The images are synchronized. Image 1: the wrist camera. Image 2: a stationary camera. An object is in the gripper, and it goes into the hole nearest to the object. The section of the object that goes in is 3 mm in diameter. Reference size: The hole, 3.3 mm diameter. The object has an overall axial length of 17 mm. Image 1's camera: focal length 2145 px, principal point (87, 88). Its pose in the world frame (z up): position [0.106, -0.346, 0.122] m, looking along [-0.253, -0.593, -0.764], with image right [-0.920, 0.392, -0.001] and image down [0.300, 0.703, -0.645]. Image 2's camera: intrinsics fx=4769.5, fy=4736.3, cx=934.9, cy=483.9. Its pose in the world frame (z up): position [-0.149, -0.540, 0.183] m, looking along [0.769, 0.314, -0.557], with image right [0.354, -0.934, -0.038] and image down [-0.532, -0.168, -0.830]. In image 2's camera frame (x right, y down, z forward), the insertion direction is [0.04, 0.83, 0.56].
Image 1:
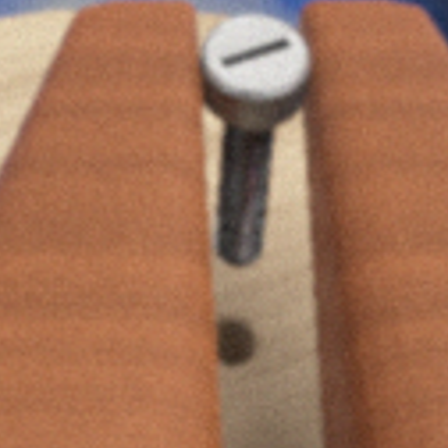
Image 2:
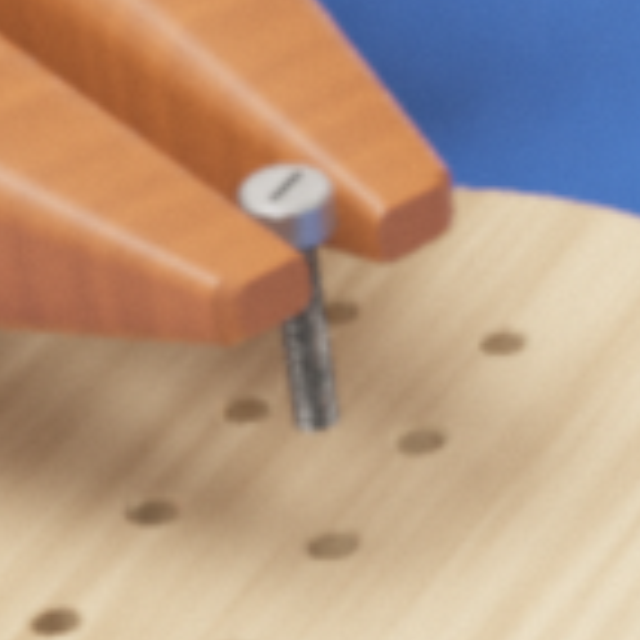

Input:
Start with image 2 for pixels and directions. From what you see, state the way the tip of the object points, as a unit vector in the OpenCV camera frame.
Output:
[0.04, 0.83, 0.55]
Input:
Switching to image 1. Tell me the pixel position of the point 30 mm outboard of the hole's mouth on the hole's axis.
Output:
(260, 7)
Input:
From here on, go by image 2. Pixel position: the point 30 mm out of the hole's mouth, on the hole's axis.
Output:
(277, 136)
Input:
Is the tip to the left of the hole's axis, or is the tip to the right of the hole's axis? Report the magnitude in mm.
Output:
0 mm
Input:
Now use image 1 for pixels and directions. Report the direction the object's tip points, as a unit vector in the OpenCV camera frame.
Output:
[0.00, 0.64, 0.77]
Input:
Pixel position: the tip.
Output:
(238, 247)
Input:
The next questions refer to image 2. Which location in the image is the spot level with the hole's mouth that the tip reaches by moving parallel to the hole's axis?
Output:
(333, 543)
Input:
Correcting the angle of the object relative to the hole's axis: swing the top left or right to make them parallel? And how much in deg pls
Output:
0°
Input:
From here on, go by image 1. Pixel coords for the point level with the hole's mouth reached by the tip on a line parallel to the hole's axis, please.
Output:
(230, 338)
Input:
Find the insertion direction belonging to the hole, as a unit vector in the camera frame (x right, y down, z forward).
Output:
[0.00, 0.64, 0.76]
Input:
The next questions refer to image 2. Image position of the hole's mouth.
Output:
(332, 543)
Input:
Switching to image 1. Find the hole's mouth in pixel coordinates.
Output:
(230, 339)
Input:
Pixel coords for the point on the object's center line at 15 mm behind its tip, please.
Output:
(253, 79)
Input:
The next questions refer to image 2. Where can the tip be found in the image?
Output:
(317, 422)
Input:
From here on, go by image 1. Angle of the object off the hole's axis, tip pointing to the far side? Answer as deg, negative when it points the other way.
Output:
0
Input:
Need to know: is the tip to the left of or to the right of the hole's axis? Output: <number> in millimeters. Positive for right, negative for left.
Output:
0
